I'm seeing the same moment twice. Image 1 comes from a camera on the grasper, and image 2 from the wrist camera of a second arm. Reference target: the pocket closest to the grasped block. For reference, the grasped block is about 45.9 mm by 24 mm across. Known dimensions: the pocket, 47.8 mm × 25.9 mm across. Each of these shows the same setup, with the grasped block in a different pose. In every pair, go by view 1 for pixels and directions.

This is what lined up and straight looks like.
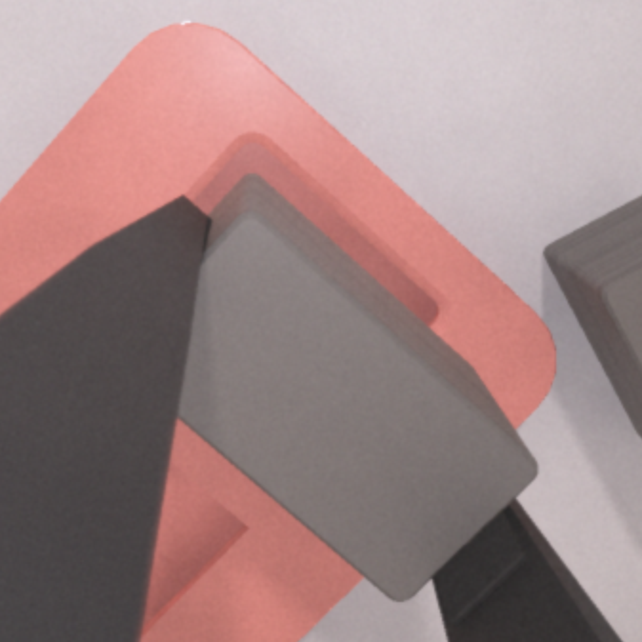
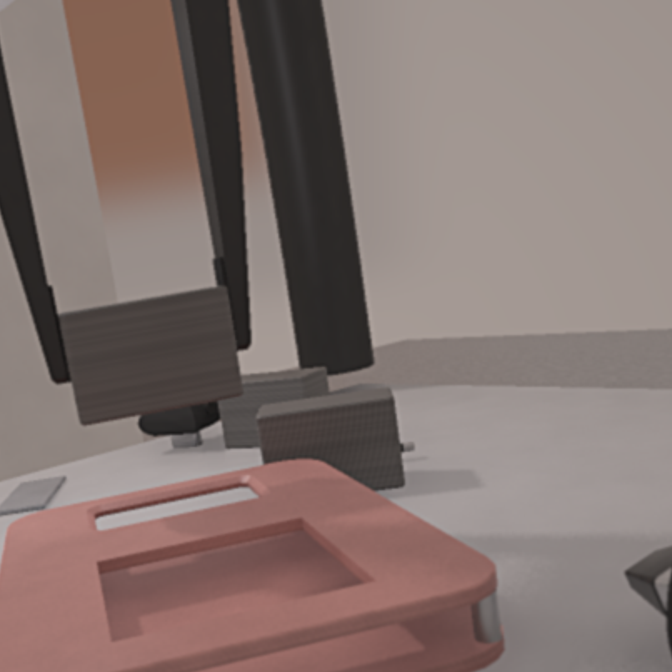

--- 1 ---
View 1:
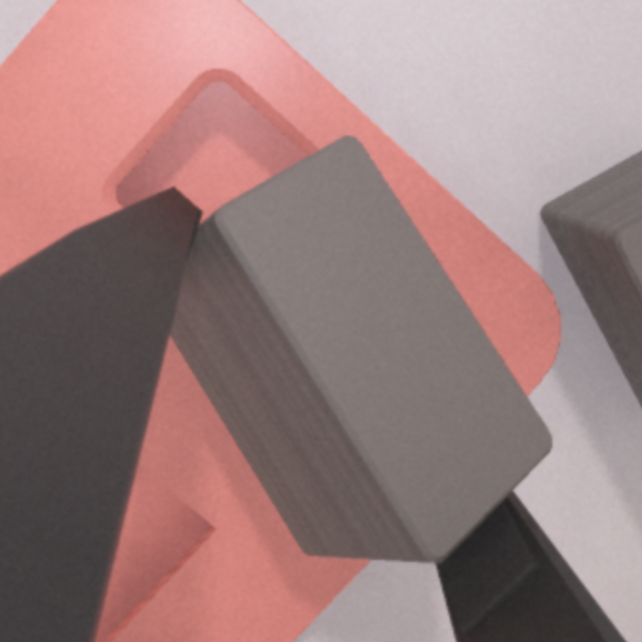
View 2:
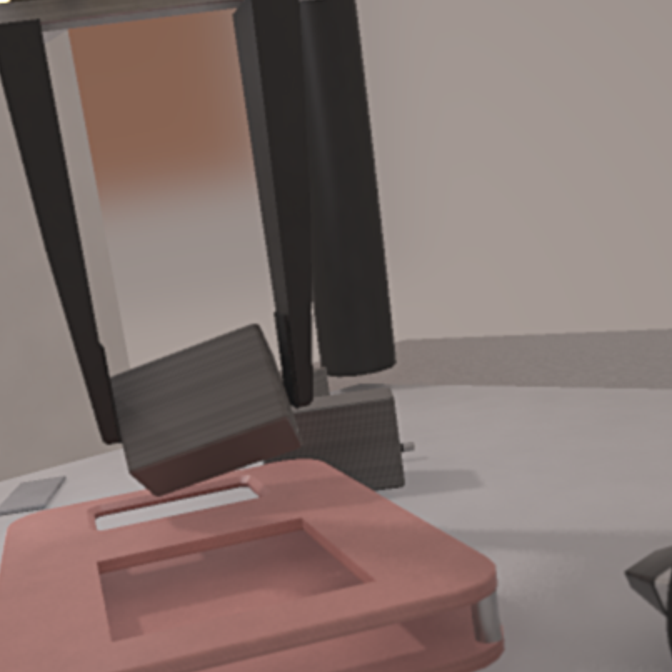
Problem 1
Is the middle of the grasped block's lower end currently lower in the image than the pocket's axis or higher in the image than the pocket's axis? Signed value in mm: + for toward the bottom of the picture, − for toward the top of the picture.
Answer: +18
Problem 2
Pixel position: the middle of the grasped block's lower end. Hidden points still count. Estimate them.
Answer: (280, 372)
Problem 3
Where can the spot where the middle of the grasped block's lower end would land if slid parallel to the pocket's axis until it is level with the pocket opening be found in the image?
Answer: (275, 347)
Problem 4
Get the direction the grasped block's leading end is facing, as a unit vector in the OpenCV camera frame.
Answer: [-0.39, 0.34, 0.85]
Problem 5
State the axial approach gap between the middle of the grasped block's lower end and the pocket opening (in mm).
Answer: 12
